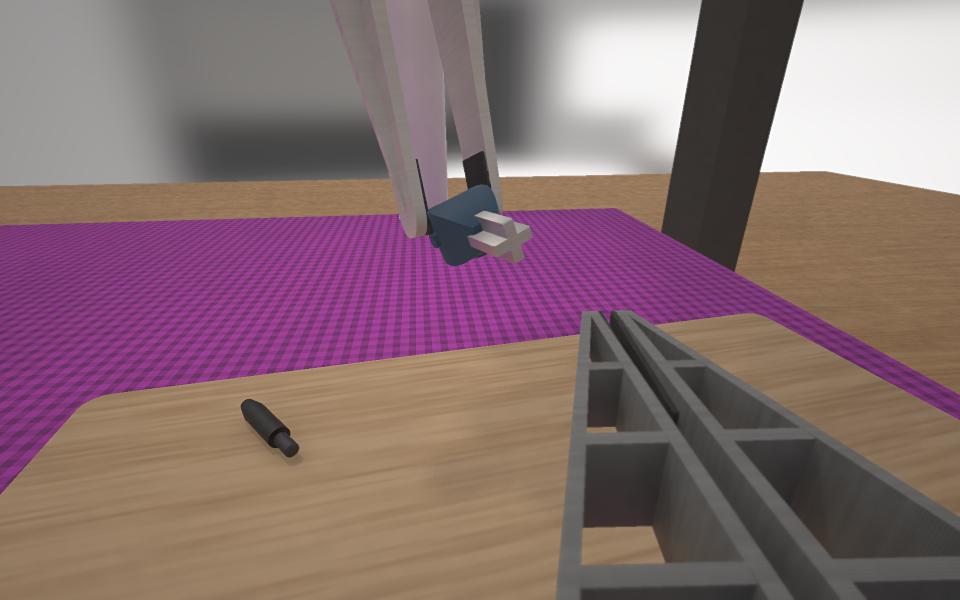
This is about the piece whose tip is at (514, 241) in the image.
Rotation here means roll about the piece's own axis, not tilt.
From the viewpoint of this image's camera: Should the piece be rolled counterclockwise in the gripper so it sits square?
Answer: no
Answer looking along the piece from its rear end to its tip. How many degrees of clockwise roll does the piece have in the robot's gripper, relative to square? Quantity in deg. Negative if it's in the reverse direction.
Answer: 16
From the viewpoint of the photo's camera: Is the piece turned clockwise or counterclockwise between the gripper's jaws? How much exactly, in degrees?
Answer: counterclockwise, 16 degrees
